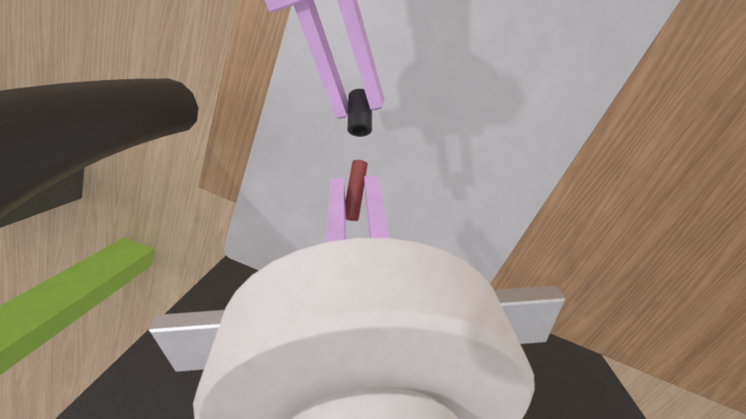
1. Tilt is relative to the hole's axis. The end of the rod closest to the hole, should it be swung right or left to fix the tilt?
It should be swung left.

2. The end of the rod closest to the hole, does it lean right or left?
It leans right.

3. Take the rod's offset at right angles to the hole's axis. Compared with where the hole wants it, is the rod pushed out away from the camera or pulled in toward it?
Pulled in

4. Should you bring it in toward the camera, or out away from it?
Out away from it
